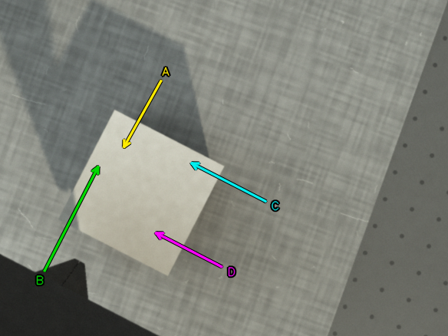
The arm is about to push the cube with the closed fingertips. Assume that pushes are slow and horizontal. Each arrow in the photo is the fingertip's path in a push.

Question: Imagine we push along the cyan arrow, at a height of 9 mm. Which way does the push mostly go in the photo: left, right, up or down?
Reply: left

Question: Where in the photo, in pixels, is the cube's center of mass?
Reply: (142, 189)

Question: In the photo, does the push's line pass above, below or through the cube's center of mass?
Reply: Above it

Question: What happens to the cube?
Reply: It slides, and turns counterclockwise by about 20° (seen from above).
